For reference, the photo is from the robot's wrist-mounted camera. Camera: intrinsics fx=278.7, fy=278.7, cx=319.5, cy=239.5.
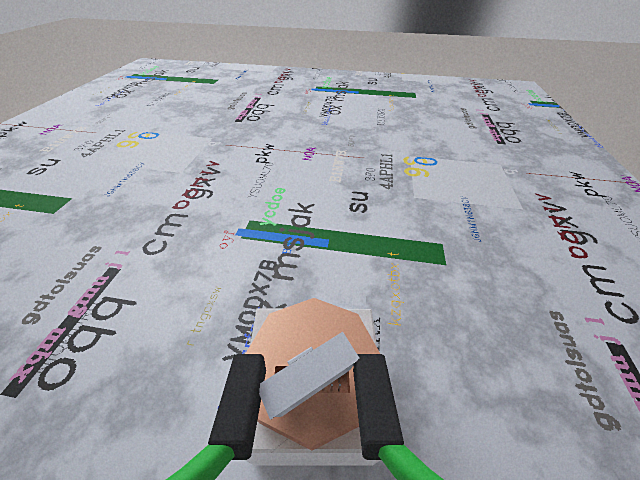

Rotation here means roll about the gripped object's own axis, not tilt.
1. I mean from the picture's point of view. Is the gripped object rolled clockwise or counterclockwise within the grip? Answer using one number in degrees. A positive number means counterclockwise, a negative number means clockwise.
31.0
